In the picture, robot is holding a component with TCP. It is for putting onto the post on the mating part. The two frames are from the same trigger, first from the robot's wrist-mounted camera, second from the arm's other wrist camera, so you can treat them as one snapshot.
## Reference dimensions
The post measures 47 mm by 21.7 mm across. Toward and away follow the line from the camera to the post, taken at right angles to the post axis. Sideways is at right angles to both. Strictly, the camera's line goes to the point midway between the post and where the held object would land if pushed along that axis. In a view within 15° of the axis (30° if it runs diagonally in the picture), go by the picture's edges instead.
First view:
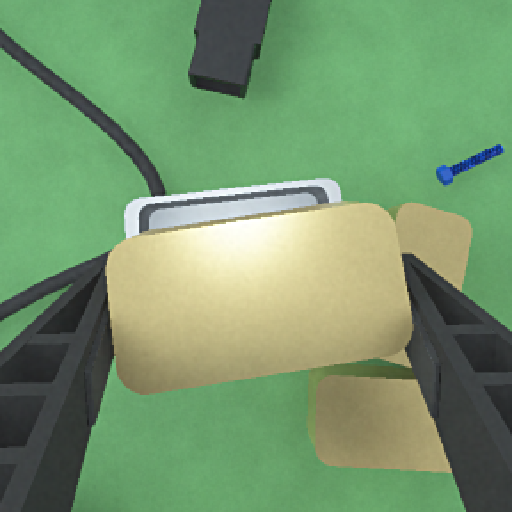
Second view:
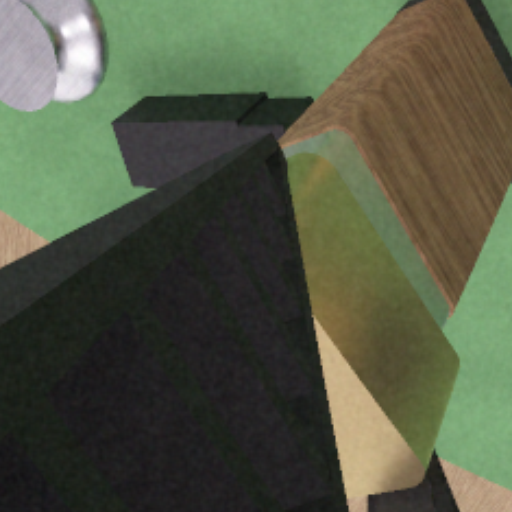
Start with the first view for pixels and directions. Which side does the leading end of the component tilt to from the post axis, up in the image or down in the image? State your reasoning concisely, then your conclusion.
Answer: Leading end at [255, 277]
20 mm back along its center line: [257, 290]
If it were straight, that would be at [258, 281]
The difference has a component of 9.5 px down in the image
At about 5.82 px/mm, that's 9.5 / 5.82 = 1.6 mm
Its back end leans asin(1.6 / 20) = 5° that way, so its leading end points up in the image
Answer: Up

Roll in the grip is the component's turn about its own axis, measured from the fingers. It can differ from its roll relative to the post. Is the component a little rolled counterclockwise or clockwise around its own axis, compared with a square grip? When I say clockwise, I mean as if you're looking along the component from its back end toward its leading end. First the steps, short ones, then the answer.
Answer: Across its leading end, its midline runs from [133, 296] to [374, 259]
Square in the fingers, that would run from [132, 280] to [376, 275]
So it's rolled about 7° counterclockwise
Answer: Counterclockwise

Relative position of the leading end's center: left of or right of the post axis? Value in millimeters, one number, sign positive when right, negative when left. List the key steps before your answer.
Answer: Leading end at [255, 277], post at [237, 239]
Gap along the axis ≈ 1.5 mm
Pushed straight on, it lands at [254, 277]
Its miss has a component of 17.8 px right
Scale that way ≈ 4.71 px/mm
Offset = 17.8 / 4.71 = 3.8 mm
Answer: 3.8

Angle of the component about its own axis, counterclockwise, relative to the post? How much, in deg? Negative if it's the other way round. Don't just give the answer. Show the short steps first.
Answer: Across its leading end, its midline runs from [133, 296] to [374, 259]
Matched to the post, that would run from [133, 291] to [375, 263]
So it's rolled about 2° counterclockwise
Answer: 2

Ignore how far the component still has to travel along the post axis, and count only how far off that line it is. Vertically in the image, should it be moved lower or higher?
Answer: Higher
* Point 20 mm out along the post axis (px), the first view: [237, 237]
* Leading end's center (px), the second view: [339, 286]
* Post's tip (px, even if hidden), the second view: [315, 302]
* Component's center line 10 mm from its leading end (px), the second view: [320, 321]
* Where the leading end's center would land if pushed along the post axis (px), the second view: [342, 281]

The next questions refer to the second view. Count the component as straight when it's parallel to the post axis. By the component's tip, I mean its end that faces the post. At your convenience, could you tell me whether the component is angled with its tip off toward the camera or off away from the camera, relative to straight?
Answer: Away
